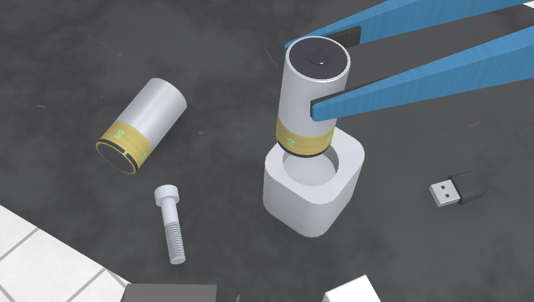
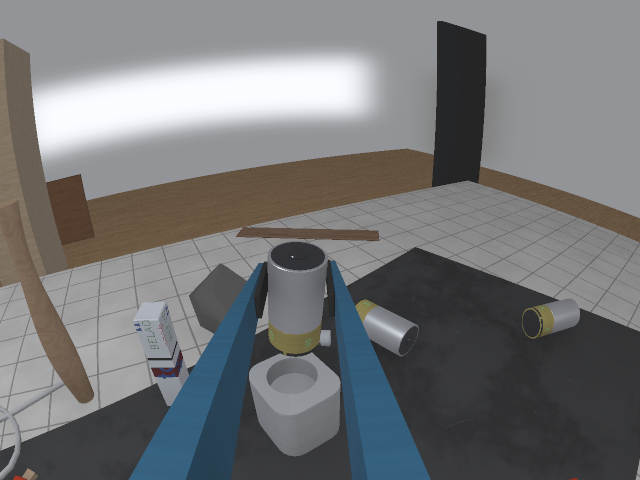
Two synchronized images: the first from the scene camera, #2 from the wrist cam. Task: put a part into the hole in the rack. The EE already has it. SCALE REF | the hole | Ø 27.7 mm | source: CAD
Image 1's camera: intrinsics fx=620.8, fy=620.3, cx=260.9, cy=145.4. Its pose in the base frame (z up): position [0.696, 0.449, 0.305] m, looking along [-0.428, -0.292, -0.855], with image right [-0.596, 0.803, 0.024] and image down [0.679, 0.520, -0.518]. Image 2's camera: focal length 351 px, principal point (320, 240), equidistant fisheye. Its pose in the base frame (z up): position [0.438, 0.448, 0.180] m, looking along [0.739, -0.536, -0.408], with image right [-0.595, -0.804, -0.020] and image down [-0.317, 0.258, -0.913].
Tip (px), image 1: (303, 135)
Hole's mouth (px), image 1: (310, 161)
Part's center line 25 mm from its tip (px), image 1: (310, 99)
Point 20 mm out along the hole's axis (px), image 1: (314, 139)
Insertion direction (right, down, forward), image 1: [-0.02, 0.52, 0.86]
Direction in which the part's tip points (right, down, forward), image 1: [-0.06, 0.61, 0.79]
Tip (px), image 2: (294, 338)
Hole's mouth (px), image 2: (292, 375)
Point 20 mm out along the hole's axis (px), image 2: (289, 348)
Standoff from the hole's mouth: 22.0 mm
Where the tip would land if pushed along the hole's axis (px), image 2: (296, 368)
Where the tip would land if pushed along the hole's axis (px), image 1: (299, 159)
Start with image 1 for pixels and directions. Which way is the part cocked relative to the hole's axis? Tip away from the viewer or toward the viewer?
Toward
